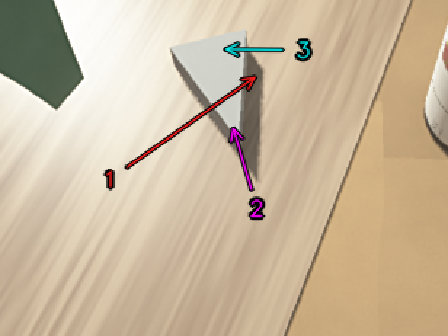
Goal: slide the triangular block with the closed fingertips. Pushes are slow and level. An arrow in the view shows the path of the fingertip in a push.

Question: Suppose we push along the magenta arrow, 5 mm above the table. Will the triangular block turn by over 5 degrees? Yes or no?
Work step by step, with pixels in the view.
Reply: The push goes from [251, 189] to [233, 128].
In the view, it goes mostly up.
The center of mass is at [219, 79].
The push's line passes through the center of mass.
Pushing up, through the center of mass, slides it with almost no turn.
Answer: No
